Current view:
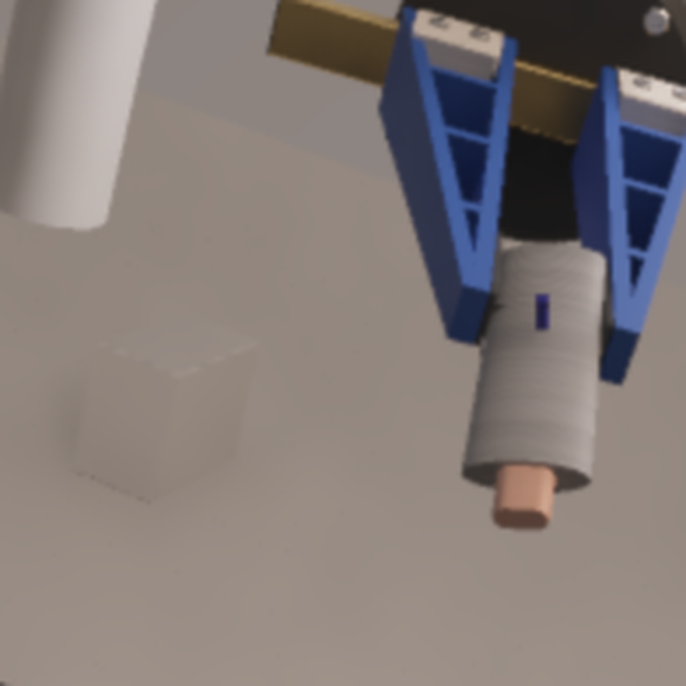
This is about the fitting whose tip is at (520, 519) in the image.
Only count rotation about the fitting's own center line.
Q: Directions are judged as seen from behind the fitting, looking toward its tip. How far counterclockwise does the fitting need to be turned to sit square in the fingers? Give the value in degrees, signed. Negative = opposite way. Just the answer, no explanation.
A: 15.7

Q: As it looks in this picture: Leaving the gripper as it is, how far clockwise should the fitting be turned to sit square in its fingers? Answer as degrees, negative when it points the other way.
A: 15.7

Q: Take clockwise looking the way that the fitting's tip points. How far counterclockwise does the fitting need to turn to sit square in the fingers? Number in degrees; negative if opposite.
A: 15.7
